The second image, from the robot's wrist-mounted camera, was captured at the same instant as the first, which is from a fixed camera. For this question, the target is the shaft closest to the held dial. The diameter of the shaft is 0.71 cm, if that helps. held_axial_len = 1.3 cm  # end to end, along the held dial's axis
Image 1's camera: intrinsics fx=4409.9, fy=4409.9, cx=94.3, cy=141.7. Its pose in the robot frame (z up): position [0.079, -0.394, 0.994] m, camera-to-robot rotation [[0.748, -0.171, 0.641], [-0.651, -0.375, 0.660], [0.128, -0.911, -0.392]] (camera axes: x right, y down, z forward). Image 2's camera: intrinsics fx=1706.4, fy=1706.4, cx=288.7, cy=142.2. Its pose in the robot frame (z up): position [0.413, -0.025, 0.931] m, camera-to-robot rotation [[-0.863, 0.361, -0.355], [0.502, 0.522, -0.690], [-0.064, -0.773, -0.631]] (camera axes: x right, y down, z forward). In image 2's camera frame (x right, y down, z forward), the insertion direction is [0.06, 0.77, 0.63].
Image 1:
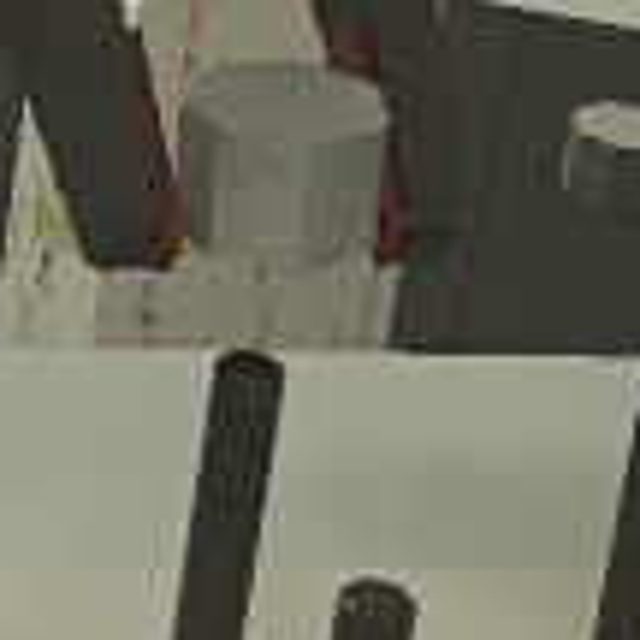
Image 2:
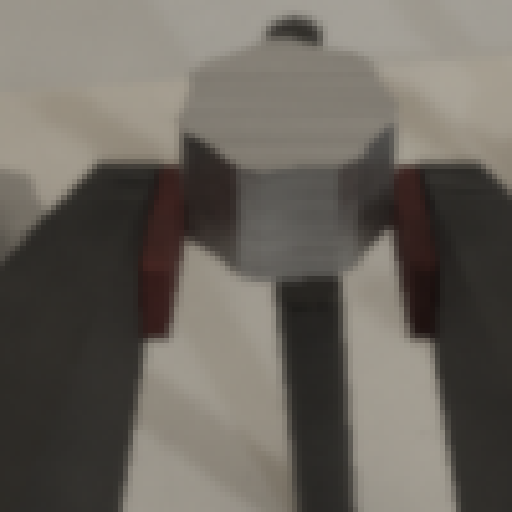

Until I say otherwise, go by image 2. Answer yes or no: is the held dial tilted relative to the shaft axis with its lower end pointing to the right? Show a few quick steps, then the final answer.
Lower end at x=287, y=214
10 mm back along its center line: x=287, y=131
If it were straight, that would be at x=280, y=131
The difference has a component of 7.1 px to the right
At about 11.06 px/mm, that's 7.1 / 11.06 = 0.6 mm
Its top leans asin(0.6 / 10) = 3° that way, so its lower end points to the left
Answer: no

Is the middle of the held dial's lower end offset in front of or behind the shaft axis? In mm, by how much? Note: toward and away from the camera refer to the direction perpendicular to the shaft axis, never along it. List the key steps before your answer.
Image 2: lower end at x=287, y=214, shaft at x=308, y=284
Image 1: lower end at x=274, y=229, shaft at x=251, y=363
Let g be the gap along the axis, d the offset away from image 2's camera, and s the offset to the right in image 2
s ≈ -1.4 mm
In image 2 it looks 6.7 mm out along the axis: 0.72 g + 0.69 d = 6.7
In image 1 it looks 12.9 mm out along the axis: 0.9 g - 0.41 d - 0.15 s = 12.9
Solving: g = 12.6 mm, d = -3.4 mm
Answer: 3.4 mm in front
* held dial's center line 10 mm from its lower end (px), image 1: x=283, y=132
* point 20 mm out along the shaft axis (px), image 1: x=281, y=172
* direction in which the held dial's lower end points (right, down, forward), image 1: [-0.07, 0.91, 0.41]
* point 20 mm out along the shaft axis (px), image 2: x=295, y=128
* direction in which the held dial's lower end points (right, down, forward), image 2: [0.00, 0.78, 0.63]
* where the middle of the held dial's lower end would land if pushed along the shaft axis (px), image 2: x=295, y=309
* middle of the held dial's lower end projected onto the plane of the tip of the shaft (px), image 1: x=256, y=347
